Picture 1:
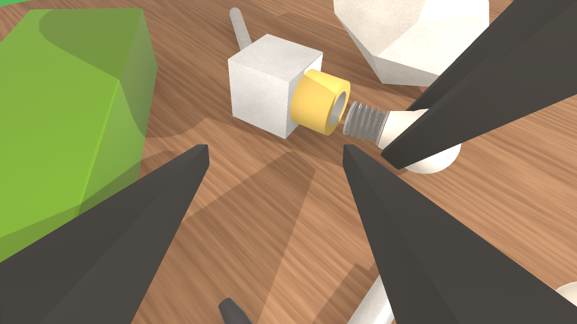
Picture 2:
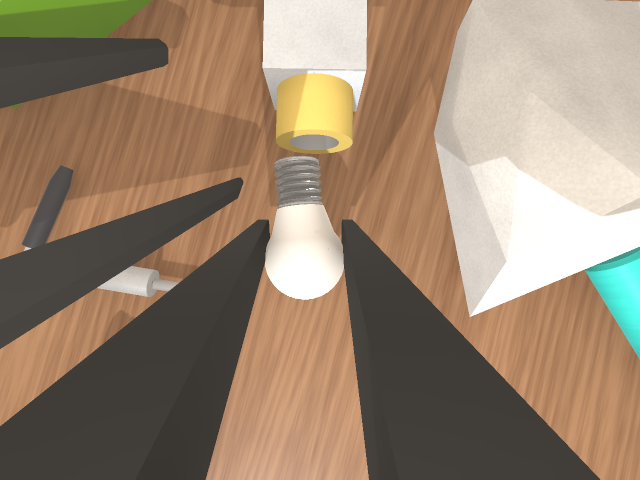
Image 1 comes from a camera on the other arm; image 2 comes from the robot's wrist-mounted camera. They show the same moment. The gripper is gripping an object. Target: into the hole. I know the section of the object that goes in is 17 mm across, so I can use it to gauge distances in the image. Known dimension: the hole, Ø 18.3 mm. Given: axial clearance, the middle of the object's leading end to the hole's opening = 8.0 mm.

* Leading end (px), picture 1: (348, 117)
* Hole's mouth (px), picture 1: (337, 109)
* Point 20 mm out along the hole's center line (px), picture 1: (376, 123)
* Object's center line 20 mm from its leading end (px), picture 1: (390, 130)
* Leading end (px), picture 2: (296, 162)
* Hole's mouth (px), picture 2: (314, 142)
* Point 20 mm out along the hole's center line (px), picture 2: (313, 196)
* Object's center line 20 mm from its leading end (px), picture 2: (301, 216)
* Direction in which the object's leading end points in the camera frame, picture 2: [-0.09, -0.99, 0.06]
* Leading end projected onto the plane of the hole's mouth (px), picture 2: (296, 140)
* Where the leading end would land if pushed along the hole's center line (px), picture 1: (333, 111)
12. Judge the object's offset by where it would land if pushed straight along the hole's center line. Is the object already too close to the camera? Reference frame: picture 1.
Yes
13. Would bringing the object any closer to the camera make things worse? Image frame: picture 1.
Yes
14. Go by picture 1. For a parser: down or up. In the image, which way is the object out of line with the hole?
down
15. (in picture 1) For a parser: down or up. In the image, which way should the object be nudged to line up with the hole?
up
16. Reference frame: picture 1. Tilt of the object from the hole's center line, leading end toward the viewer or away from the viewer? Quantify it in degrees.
5° toward
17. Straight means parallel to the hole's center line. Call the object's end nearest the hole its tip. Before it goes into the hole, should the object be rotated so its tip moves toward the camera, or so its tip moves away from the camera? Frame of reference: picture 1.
It should be rotated so its tip moves away from the camera.
